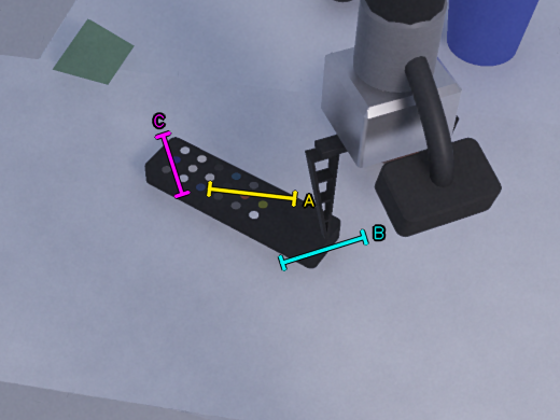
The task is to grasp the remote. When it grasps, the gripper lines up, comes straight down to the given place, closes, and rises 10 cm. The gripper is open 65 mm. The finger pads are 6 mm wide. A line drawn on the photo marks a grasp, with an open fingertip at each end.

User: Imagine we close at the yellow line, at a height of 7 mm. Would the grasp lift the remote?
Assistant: No.
